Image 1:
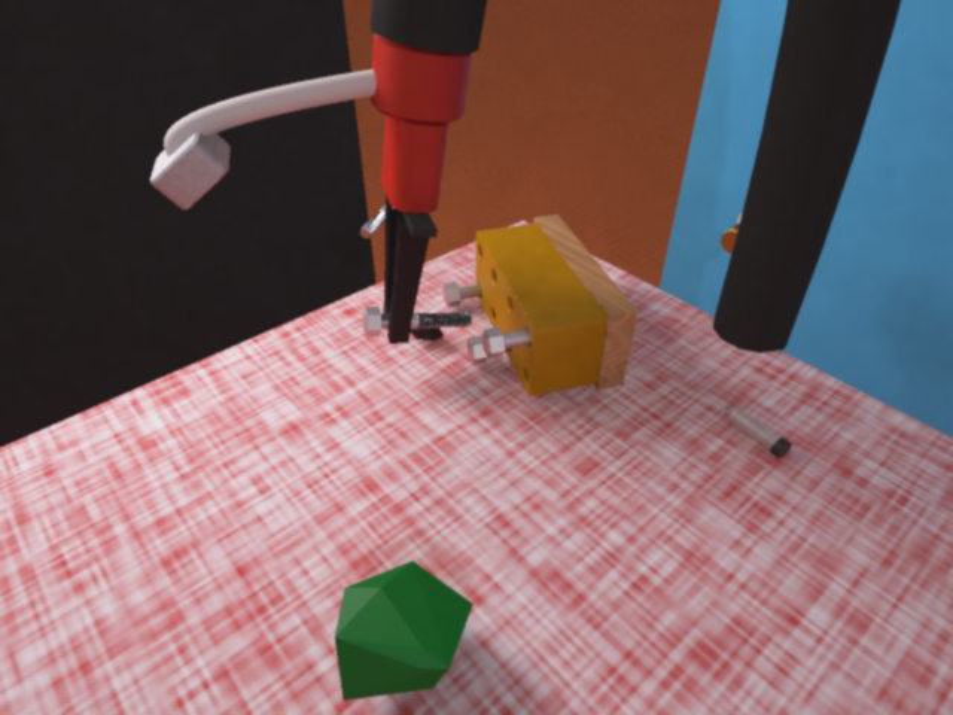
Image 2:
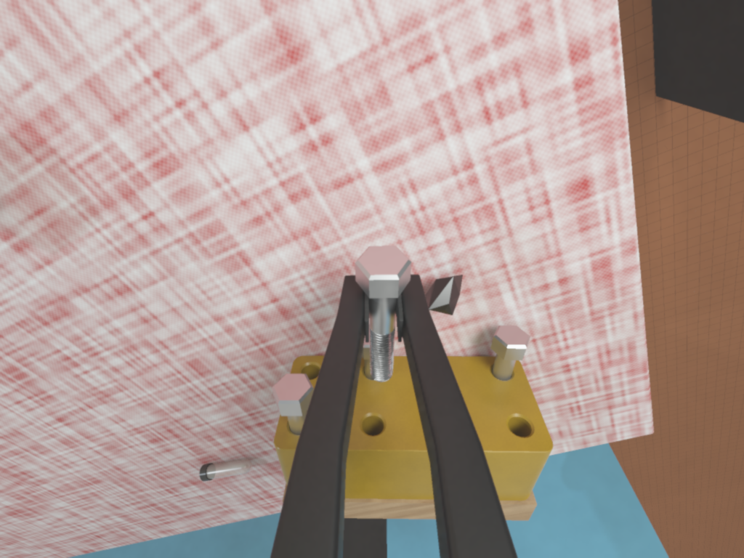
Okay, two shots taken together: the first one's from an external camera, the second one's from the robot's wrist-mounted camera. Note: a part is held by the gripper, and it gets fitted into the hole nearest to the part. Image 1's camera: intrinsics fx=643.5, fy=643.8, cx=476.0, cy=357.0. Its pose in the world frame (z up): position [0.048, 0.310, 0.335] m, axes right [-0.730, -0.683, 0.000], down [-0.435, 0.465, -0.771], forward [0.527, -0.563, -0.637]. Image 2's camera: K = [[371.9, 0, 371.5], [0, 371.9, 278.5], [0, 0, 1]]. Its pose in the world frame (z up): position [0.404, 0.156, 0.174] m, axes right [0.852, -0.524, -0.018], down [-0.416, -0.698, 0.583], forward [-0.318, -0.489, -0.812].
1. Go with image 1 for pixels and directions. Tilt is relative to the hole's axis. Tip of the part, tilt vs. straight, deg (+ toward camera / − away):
-6°

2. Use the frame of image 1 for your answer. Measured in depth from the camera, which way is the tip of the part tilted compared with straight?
Away from the camera

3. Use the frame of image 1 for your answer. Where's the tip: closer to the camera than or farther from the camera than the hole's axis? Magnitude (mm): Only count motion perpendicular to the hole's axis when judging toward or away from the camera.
10.2 mm farther

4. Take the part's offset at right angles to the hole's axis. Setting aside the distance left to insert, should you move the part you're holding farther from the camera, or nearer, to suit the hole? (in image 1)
Nearer

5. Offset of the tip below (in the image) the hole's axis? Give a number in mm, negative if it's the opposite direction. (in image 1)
5.5

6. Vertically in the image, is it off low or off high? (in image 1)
Low

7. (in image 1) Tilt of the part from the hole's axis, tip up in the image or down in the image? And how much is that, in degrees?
8° down
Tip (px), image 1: (469, 319)
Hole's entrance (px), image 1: (510, 305)
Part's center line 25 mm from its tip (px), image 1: (438, 320)
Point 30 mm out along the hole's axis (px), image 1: (472, 311)
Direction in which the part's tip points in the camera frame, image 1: [0.95, -0.04, 0.31]
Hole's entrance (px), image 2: (372, 424)
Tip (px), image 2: (381, 372)
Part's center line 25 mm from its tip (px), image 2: (382, 345)
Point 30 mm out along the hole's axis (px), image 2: (372, 389)
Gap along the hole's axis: 30.7 mm
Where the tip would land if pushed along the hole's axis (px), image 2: (381, 407)
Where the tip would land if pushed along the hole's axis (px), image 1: (507, 312)

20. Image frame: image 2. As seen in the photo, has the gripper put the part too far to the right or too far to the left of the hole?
It has put it too far to the right.

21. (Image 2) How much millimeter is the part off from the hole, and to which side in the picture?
5.0 mm to the right
